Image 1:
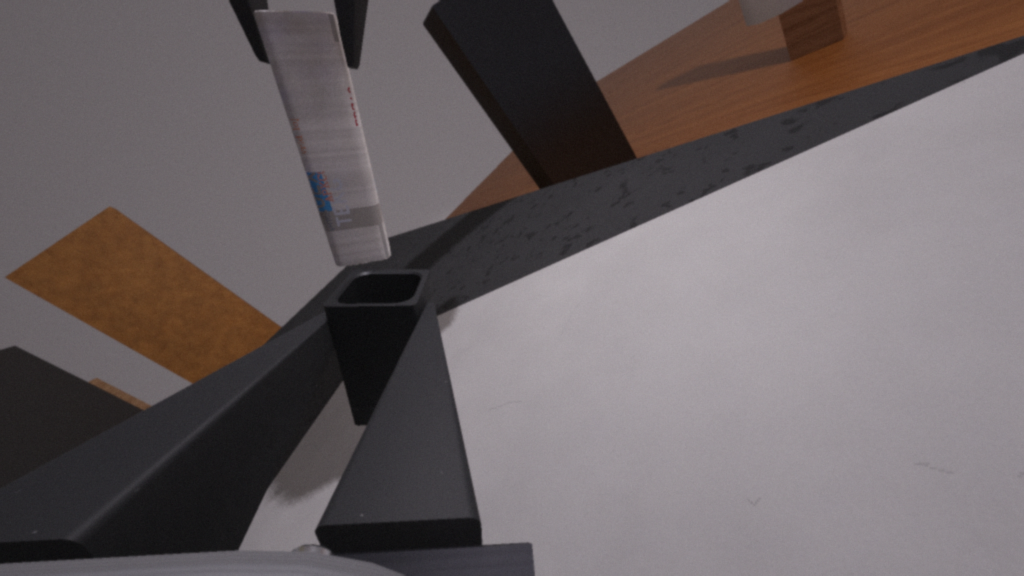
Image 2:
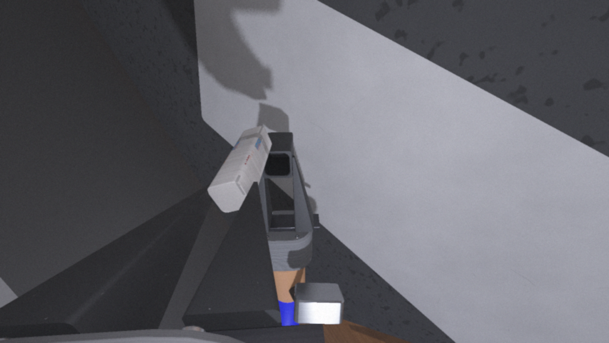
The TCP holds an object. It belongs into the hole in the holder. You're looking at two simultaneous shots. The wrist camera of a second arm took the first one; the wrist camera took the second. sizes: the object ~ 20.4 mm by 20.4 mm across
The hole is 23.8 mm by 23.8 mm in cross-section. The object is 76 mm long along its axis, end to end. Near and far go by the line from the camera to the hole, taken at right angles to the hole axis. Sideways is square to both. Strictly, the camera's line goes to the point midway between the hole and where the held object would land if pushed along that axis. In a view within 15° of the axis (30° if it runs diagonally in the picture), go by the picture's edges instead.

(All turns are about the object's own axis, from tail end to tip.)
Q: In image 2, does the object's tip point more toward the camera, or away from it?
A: Away
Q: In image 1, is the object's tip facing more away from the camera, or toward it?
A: Away
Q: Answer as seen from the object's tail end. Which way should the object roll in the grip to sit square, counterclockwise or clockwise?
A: Clockwise
